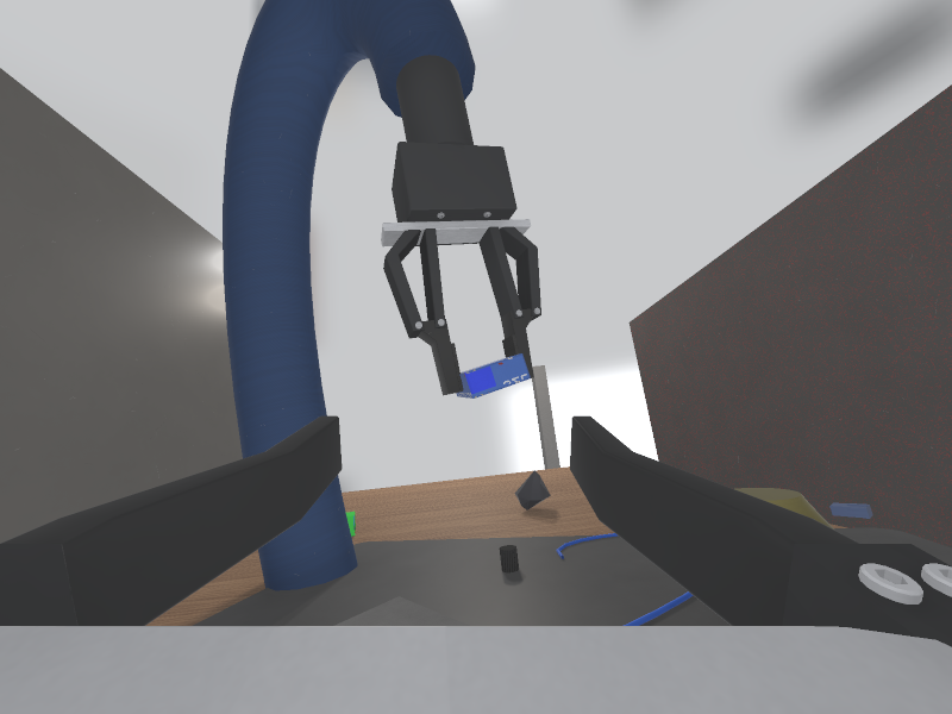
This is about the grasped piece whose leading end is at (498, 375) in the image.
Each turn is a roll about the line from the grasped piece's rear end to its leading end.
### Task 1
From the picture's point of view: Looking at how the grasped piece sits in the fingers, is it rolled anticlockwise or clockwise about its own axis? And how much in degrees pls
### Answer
Anticlockwise, 8.5°
